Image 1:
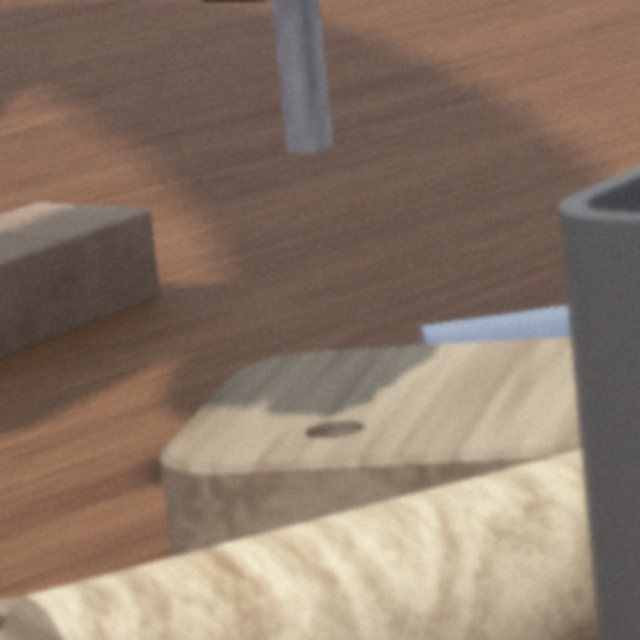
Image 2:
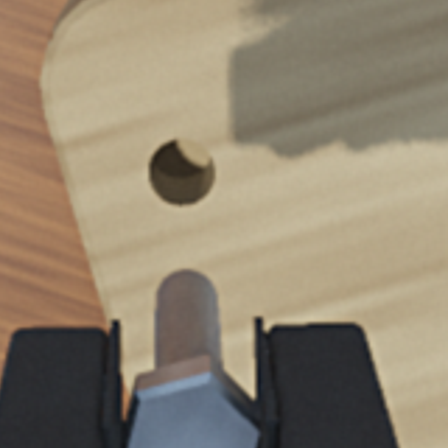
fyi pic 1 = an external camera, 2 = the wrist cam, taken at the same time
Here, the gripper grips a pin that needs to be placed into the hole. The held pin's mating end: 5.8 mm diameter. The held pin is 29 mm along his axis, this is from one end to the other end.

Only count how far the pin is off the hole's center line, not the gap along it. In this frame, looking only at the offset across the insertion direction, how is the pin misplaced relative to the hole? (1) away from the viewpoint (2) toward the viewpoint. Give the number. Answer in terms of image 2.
1

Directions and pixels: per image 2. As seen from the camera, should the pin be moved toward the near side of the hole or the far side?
near
